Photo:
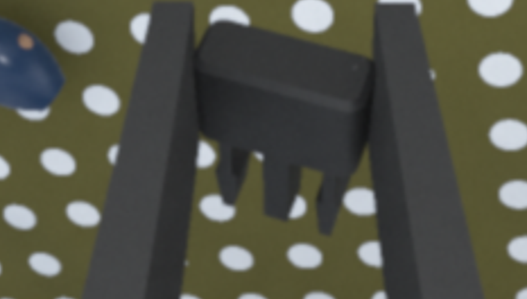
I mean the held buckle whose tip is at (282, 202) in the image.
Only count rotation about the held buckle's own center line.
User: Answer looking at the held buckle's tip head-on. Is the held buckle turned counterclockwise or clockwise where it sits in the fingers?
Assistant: counterclockwise

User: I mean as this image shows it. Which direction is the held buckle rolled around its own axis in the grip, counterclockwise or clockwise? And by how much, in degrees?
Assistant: clockwise, 18.6 degrees
